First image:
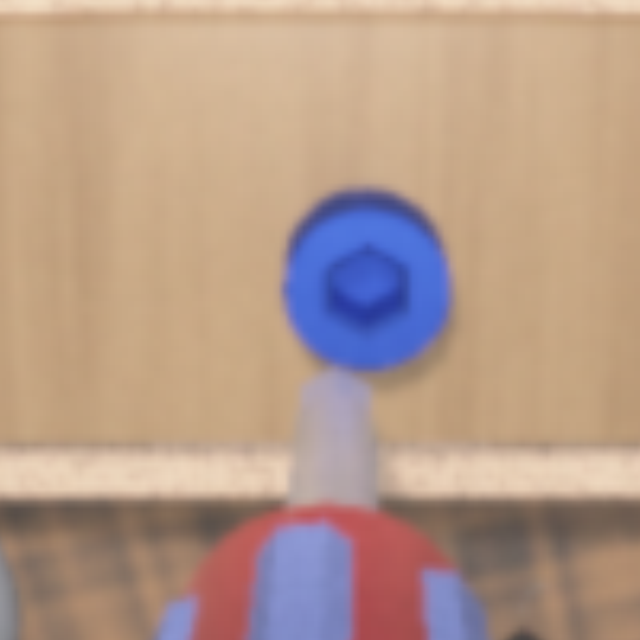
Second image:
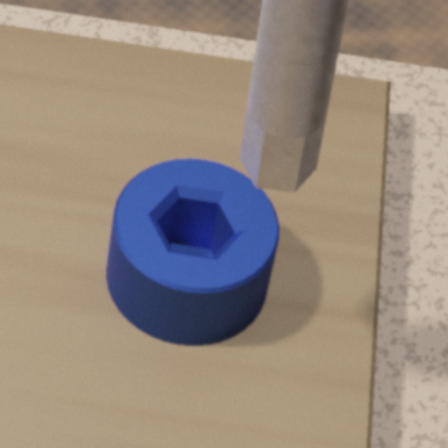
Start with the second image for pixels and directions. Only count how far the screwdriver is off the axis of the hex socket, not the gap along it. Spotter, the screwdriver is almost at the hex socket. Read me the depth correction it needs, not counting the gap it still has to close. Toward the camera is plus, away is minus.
-3 mm
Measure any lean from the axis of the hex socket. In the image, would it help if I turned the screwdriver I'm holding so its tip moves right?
No
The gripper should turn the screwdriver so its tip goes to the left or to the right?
So the tip goes to the left.
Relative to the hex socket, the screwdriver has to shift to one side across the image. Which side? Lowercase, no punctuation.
left
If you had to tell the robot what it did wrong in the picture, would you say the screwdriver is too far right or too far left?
I'd say it's too far right.
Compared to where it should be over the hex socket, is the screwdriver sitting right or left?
right
